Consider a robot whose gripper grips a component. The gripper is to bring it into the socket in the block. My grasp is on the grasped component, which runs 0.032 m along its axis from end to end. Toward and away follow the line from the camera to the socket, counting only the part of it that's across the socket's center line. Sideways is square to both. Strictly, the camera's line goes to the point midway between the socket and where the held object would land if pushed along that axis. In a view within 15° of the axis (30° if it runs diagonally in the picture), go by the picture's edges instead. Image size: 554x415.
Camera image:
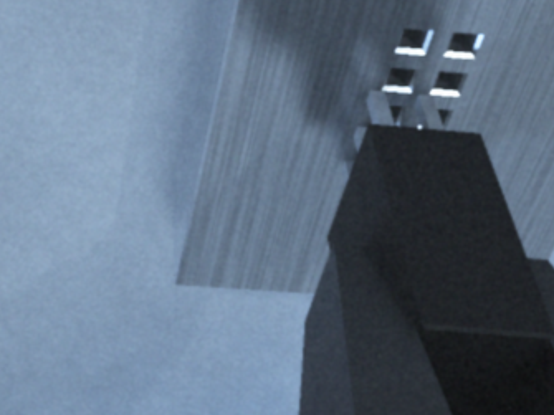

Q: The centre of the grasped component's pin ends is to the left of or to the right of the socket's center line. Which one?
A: left
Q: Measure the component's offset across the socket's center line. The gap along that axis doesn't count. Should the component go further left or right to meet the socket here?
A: right
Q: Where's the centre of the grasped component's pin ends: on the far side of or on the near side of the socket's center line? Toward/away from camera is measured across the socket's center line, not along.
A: far side
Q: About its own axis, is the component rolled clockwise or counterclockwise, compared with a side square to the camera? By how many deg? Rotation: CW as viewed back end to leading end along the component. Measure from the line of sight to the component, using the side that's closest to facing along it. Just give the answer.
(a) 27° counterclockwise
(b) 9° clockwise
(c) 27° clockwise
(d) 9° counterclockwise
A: c
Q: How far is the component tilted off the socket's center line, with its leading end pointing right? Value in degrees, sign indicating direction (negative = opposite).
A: -1
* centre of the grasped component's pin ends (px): [385, 134]
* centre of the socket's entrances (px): [424, 81]
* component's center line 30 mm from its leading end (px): [452, 370]
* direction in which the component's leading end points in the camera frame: [0.00, -0.65, 0.76]
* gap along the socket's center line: 0.001 m
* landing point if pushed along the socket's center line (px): [384, 129]
